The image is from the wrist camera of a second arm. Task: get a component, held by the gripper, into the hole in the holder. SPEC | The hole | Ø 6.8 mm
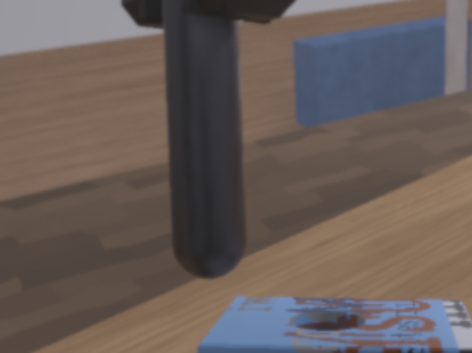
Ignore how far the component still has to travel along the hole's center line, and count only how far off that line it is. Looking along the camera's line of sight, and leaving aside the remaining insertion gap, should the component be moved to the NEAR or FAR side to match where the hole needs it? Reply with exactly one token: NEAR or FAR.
NEAR
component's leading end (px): (211,277)
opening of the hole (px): (327,320)
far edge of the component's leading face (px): (212,274)
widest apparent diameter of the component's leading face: 34 px
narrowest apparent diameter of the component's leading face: 8 px
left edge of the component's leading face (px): (193,278)
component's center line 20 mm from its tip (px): (202,52)
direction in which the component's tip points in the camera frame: [0.04, 1.00, 0.00]
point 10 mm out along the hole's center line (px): (327,207)
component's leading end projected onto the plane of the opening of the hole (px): (210,319)
